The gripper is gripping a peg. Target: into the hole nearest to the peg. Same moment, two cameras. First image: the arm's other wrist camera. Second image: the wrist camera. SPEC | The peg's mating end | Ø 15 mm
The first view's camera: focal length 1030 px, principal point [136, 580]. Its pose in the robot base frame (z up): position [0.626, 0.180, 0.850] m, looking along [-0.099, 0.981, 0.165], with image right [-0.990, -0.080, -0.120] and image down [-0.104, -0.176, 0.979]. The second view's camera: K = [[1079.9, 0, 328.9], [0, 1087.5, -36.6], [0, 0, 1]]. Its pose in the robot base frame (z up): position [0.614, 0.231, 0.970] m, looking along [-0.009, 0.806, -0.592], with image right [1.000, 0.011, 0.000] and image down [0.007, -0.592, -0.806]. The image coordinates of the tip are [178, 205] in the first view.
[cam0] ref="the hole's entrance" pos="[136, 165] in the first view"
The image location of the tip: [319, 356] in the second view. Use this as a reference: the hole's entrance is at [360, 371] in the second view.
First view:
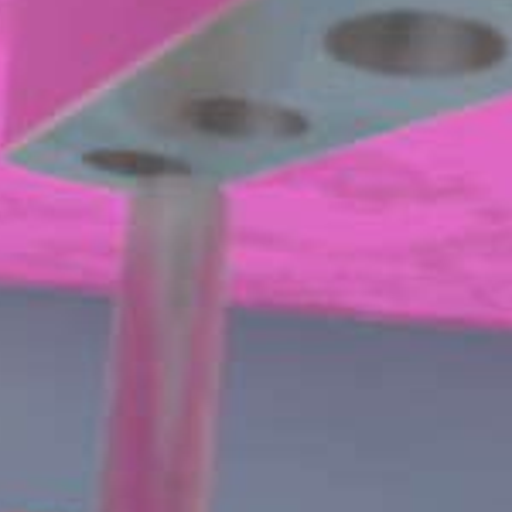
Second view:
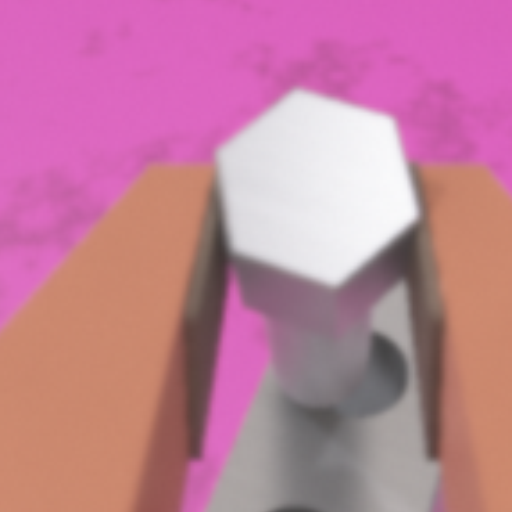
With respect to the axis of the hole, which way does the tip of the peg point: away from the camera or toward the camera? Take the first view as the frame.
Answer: Away

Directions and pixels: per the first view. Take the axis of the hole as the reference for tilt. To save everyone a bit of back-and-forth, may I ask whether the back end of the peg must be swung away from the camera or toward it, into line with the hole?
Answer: Away

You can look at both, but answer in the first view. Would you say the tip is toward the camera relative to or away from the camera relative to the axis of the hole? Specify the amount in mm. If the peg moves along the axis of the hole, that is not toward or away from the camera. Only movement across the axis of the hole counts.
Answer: 0.1 mm away
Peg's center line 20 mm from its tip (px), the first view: [166, 338]
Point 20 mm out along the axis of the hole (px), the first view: [119, 311]
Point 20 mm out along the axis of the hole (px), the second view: [362, 291]
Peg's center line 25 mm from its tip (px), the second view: [318, 310]
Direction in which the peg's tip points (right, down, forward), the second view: [0.00, 0.55, 0.84]
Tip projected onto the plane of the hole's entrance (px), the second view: [319, 373]
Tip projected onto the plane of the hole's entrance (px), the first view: [182, 171]
